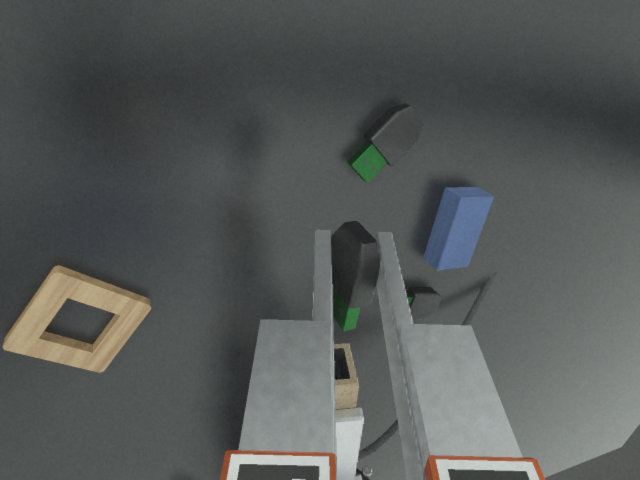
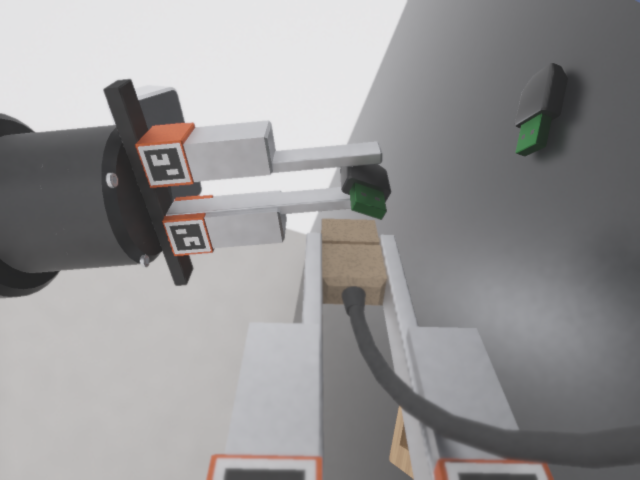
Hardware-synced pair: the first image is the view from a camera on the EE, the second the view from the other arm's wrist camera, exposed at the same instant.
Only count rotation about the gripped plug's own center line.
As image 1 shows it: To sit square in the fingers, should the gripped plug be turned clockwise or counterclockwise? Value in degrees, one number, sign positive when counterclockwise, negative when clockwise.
-27
